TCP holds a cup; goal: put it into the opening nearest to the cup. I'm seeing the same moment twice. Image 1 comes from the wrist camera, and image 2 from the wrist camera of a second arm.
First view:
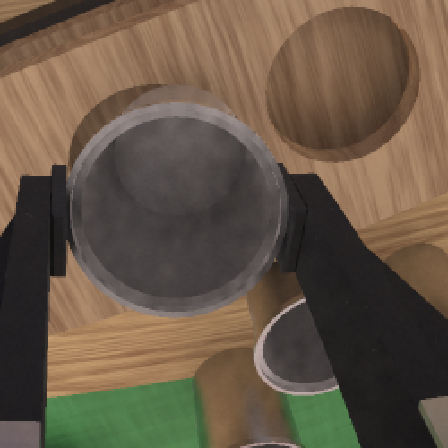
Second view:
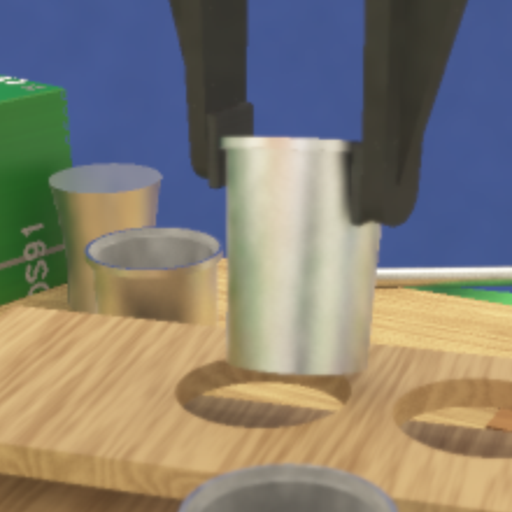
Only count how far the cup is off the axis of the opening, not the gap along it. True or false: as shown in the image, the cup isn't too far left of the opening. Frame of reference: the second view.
True
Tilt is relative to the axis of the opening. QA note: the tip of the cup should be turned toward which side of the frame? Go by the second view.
Right
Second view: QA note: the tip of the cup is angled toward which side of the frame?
Left
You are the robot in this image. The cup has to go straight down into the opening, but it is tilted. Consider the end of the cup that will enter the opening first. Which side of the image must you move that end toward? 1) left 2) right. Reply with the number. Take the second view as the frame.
2
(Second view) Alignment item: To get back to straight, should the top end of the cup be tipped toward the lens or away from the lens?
The top end should be tipped 16° toward the lens.
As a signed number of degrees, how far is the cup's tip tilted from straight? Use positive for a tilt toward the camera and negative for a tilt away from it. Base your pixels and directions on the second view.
+16°
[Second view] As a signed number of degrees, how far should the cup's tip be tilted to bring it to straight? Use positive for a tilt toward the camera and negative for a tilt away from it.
-16°
